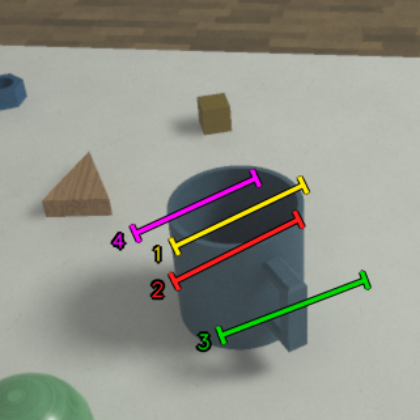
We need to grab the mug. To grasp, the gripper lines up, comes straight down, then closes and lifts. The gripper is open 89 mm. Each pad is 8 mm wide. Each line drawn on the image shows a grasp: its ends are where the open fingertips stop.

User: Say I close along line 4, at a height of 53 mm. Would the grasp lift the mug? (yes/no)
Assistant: no
